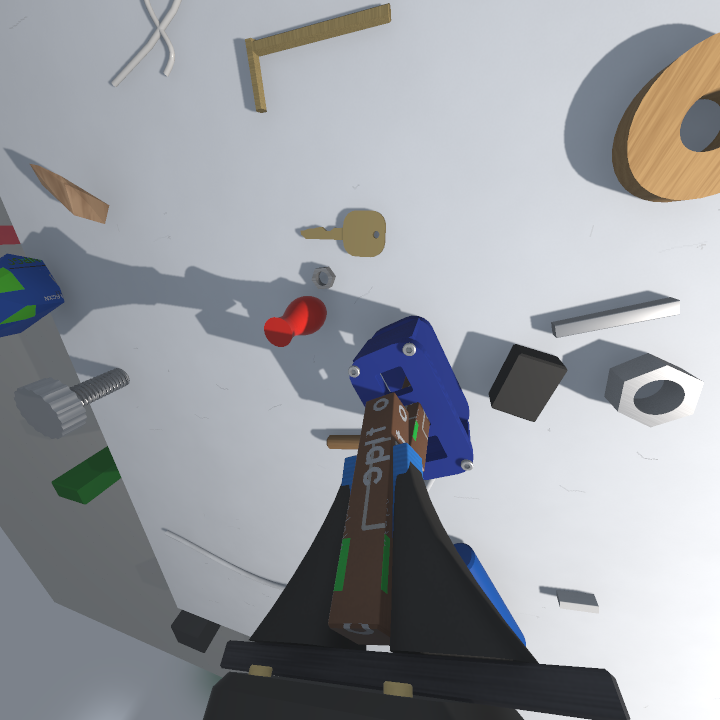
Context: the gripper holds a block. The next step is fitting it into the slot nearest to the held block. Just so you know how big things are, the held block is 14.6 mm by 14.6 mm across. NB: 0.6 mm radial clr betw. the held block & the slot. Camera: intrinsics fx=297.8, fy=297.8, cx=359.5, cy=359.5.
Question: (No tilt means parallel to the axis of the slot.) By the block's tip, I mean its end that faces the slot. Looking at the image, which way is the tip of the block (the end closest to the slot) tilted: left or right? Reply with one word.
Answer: left
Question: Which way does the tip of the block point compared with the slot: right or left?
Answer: Left
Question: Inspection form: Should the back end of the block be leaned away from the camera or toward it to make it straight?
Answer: The back end should be leaned 10° toward the camera.
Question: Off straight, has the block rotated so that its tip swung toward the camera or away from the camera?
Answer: Toward the camera
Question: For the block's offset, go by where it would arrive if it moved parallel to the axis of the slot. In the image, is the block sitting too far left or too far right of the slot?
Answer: Right
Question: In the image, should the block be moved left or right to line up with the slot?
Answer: Left
